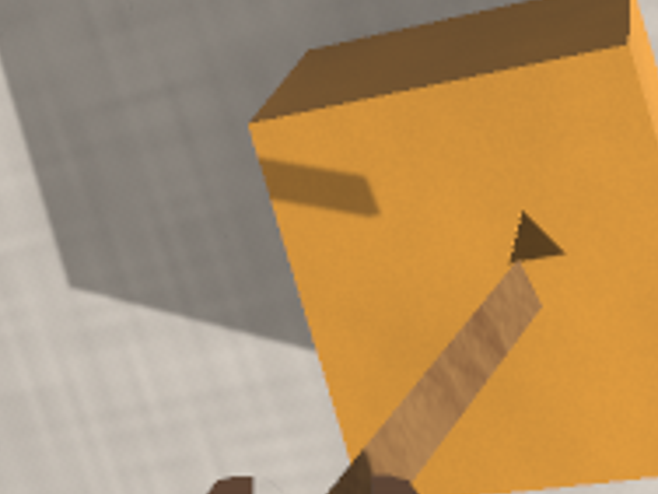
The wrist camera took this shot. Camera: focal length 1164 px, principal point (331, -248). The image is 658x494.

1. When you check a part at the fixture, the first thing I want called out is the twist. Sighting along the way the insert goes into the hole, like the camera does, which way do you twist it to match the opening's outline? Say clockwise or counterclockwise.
counterclockwise
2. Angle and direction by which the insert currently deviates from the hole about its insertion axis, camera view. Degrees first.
17.4° clockwise
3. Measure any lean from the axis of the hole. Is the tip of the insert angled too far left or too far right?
Too far right
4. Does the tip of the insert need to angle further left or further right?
Further left
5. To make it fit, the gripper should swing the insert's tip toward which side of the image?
Left
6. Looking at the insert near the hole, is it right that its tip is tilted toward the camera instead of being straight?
Yes
